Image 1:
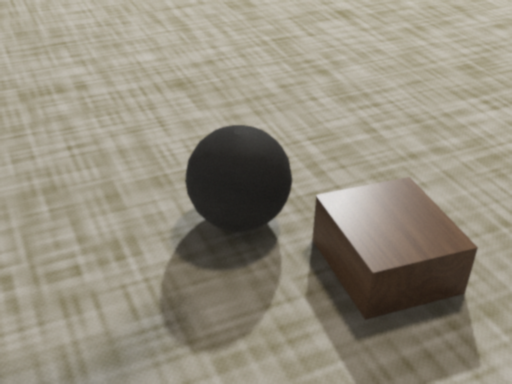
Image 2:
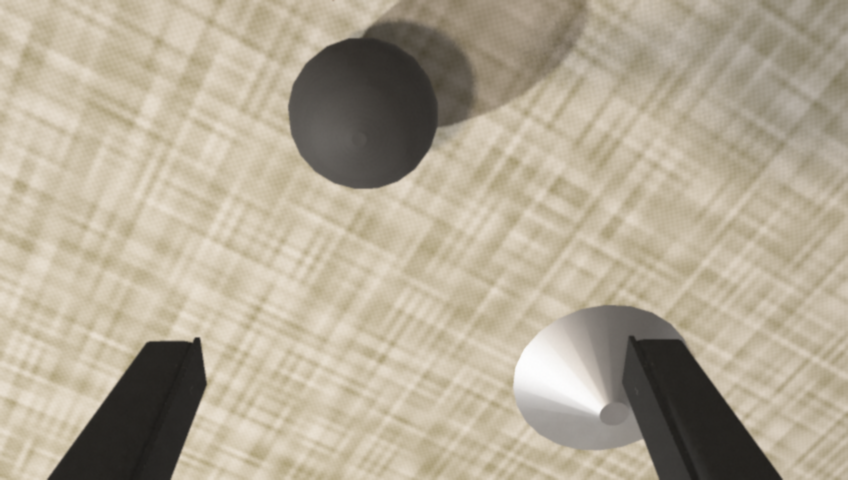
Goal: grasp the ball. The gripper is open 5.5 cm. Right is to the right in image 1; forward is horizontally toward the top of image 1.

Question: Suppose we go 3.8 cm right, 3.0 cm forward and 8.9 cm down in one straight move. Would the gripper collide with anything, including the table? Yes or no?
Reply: No
